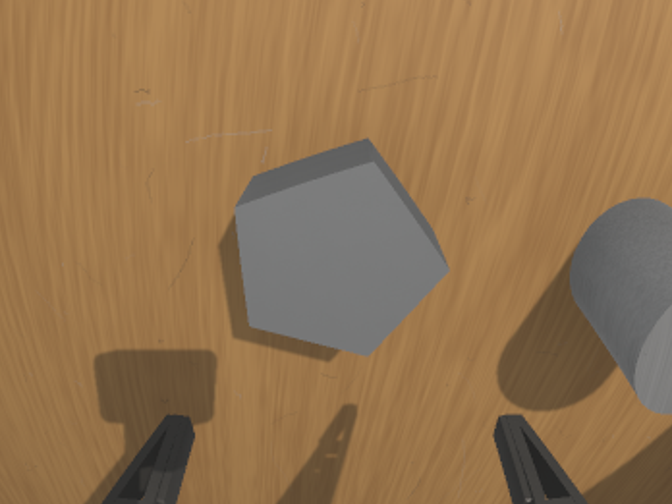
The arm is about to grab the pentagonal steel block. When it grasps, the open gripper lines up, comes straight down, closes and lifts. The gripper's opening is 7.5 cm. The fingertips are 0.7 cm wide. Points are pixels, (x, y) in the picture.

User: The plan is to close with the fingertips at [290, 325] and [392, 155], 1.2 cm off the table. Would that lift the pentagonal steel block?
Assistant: Yes.
